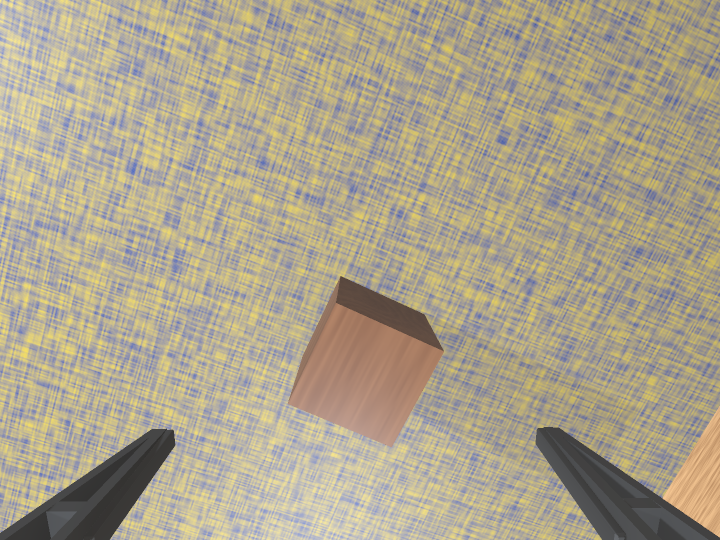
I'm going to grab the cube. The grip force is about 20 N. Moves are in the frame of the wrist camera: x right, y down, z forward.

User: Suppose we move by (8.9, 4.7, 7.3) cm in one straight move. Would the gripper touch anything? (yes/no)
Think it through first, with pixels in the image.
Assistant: Path of the gripper's tip: (356, 436) to (568, 475)
Height above the table: 9.6 cm to 3.5 cm
Nothing is in the way.
Answer: no

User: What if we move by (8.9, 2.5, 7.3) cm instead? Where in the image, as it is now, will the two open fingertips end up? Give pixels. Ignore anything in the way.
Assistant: (466, 423) and (670, 422)

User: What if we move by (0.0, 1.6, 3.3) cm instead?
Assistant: (221, 442) and (490, 441)

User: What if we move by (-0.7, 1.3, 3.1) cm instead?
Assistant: (199, 437) and (471, 436)
